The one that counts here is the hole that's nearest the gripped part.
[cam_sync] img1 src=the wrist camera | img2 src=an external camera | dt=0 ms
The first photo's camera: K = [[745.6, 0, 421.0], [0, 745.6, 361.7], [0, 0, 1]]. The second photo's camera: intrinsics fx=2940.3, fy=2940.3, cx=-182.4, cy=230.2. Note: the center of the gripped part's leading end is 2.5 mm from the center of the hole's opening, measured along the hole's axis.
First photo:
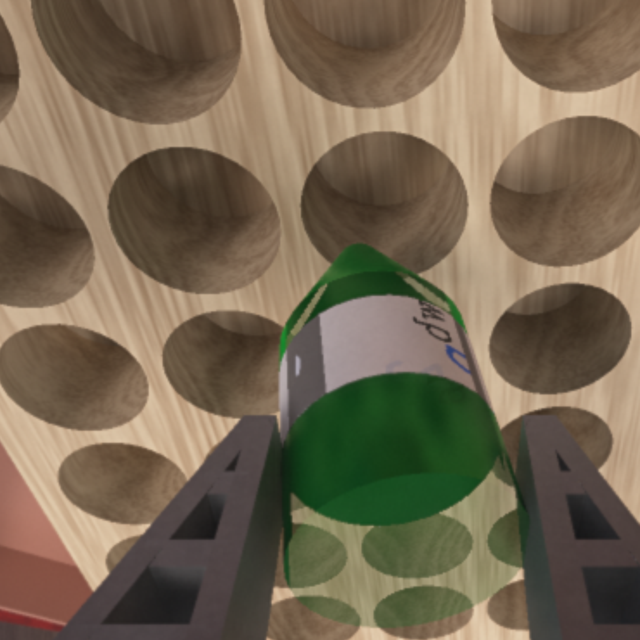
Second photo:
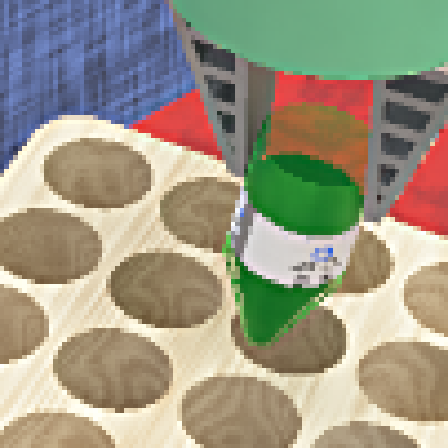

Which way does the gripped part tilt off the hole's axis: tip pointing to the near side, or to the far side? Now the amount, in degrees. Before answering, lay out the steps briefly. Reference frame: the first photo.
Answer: If it were straight, the gripped part would be seen about 33° from end-on
It's seen about 32° from end-on
Its rear end leans 33 - 32 = 1° to the near side, so its tip points to the far side
Answer: far side, 1°

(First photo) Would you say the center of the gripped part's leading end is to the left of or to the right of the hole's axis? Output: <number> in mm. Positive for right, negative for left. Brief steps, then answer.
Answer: Tip at (358, 260), hole at (385, 211)
Gap along the axis ≈ 2.5 mm
Pushed straight in, it lands at (358, 251)
Its miss has a component of 26.9 px left
Scale that way ≈ 6.4 px/mm
Offset = 26.9 / 6.4 = 4.2 mm
Answer: -4.2

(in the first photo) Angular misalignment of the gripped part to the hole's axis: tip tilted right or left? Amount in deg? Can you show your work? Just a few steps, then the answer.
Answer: Tip at (358, 260)
50 mm back along its center line: (402, 510)
If it were straight, that would be at (357, 519)
The difference has a component of 45.5 px right
At about 9.43 px/mm, that's 45.5 / 9.43 = 4.8 mm
Its rear end leans asin(4.8 / 50) = 6° that way, so its tip points left
Answer: left, 6°

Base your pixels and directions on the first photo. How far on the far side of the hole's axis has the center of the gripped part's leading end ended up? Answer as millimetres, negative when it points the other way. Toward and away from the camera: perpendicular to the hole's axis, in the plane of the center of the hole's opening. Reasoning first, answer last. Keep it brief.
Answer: The first photo: tip at (358, 260), hole at (385, 211)
The second photo: tip at (258, 337), hole at (289, 334)
Let g be the gap along the axis, d the offset away from the first photo's camera, and s the offset to the right in the first photo
s ≈ -4.2 mm
In the first photo it looks 7.4 mm out along the axis: 0.49 g + 0.87 d + 0.03 s = 7.4
In the second photo it looks -1.9 mm out along the axis: 0.74 g - 0.64 d - 0.21 s = -1.9
Solving: g = 2.5 mm, d = 7.2 mm
Answer: 7.2
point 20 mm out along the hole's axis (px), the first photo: (388, 286)
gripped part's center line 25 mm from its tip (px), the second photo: (285, 254)
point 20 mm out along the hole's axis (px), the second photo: (302, 265)
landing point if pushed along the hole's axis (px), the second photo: (257, 345)

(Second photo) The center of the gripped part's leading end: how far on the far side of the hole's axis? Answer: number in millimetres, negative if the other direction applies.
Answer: -5.5

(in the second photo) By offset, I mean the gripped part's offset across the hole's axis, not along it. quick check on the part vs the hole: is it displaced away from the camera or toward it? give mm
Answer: toward the camera, 5.5 mm

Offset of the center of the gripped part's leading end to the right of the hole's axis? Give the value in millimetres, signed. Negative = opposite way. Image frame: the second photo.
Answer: -6.3
